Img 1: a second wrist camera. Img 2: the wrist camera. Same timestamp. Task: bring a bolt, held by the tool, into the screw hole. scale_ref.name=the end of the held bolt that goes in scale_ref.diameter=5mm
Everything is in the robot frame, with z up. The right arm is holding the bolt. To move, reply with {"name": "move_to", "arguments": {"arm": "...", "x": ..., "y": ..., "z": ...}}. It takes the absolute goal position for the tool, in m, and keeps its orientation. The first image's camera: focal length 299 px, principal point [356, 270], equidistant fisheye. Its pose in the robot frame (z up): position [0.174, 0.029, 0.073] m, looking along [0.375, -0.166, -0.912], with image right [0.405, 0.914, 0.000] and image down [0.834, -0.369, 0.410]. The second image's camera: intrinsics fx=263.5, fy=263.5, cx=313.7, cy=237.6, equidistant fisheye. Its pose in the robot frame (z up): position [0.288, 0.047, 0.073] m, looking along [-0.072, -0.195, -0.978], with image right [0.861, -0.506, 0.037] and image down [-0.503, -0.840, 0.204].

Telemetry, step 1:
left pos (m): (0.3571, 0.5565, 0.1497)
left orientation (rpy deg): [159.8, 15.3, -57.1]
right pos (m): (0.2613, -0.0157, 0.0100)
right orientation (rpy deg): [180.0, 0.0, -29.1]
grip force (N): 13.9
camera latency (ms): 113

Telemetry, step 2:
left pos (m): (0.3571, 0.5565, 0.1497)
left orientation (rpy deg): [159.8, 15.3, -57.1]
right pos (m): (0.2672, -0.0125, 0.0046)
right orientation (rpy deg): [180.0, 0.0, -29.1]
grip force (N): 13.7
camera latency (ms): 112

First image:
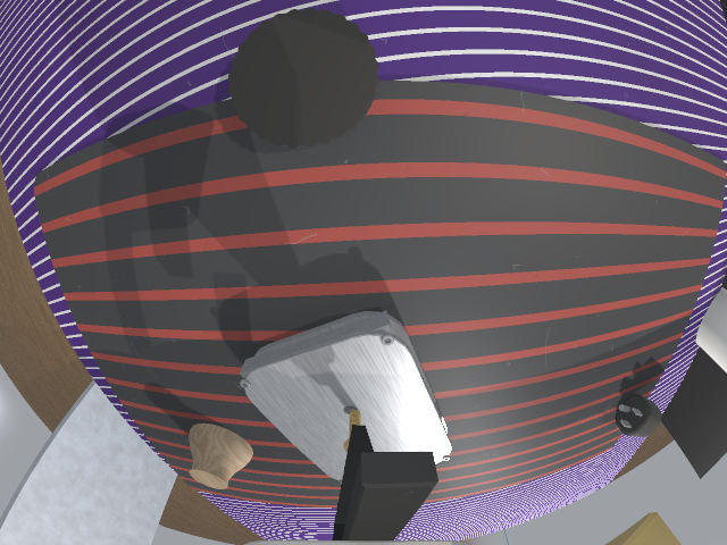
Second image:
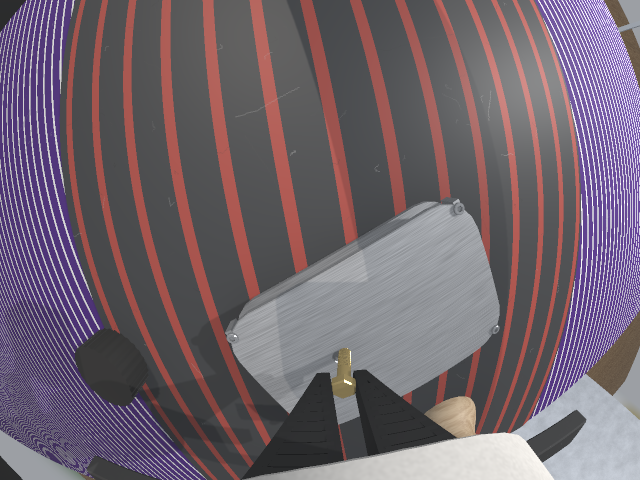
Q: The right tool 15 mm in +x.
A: {"name": "move_to", "arguments": {"arm": "right", "x": 0.2822, "y": -0.0125, "z": 0.0046}}

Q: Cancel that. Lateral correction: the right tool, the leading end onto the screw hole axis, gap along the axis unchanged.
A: {"name": "move_to", "arguments": {"arm": "right", "x": 0.2647, "y": -0.0136, "z": 0.0046}}
